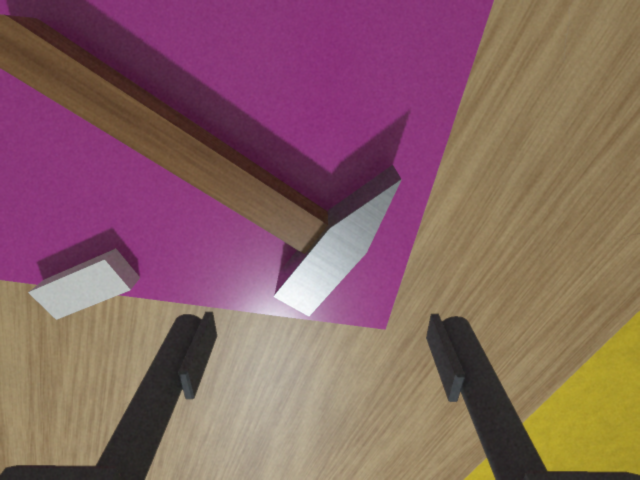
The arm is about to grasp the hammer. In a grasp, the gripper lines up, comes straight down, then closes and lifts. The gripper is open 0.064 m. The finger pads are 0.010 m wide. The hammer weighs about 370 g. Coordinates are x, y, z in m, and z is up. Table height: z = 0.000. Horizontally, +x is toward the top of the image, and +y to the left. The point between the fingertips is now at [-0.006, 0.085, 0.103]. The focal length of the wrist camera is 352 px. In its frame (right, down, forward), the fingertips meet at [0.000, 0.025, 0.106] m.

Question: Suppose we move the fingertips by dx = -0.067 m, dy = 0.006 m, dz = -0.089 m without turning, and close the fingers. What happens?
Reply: It slips out as the fingers close.

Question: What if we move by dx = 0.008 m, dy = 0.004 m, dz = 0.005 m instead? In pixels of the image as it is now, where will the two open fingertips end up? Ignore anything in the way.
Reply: [192, 314] and [421, 316]

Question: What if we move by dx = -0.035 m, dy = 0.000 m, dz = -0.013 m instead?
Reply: [237, 369] and [405, 370]

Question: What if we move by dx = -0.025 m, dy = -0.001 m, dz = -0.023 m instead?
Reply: [243, 332] and [406, 334]
